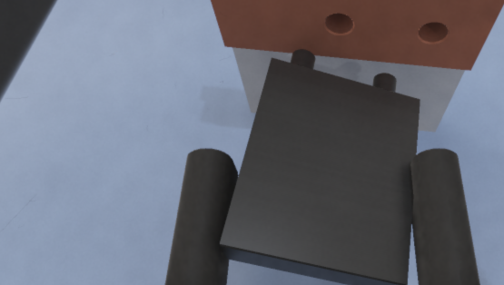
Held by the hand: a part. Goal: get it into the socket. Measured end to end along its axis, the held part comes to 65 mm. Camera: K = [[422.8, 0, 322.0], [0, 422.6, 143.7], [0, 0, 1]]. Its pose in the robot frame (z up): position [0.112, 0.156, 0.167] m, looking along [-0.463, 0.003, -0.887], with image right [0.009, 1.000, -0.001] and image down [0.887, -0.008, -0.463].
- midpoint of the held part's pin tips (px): (345, 67)
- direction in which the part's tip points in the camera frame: [0.16, -0.87, 0.46]
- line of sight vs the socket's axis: 47°
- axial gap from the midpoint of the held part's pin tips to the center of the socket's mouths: 3 mm
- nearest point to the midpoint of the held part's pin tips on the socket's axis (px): (385, 37)
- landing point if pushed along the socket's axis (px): (346, 59)

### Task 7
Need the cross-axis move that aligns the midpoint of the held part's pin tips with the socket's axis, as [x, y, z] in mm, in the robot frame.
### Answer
[1.4, 10.8, 15.7]

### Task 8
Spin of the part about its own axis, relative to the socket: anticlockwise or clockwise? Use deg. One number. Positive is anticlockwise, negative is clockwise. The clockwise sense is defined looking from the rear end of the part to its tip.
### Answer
-13

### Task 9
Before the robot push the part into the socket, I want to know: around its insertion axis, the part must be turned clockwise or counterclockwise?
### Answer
Counterclockwise

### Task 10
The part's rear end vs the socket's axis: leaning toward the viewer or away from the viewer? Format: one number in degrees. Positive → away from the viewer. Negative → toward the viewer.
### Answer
0

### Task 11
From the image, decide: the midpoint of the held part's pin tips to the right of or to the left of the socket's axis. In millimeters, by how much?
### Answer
11 mm left

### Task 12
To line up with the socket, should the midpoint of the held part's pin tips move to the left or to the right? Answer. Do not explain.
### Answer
right

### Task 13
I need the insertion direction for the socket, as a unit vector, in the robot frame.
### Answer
[-0.99, 0.13, 0.00]

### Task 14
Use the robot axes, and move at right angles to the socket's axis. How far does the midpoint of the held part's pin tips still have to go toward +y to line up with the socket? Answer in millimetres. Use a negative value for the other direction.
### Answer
11

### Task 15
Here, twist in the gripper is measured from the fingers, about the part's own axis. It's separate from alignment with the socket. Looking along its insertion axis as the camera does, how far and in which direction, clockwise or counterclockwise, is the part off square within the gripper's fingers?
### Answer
It's 13° clockwise off square in the fingers.

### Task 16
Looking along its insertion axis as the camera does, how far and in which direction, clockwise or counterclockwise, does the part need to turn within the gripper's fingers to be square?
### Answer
It needs to turn 13° counterclockwise in the fingers.

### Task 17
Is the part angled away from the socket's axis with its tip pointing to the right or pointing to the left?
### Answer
right

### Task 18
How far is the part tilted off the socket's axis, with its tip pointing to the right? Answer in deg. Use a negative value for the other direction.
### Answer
2

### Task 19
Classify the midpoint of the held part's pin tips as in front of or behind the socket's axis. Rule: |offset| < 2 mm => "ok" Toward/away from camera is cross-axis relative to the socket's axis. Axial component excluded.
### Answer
behind

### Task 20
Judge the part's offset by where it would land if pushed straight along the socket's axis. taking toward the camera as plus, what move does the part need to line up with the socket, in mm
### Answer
+15 mm
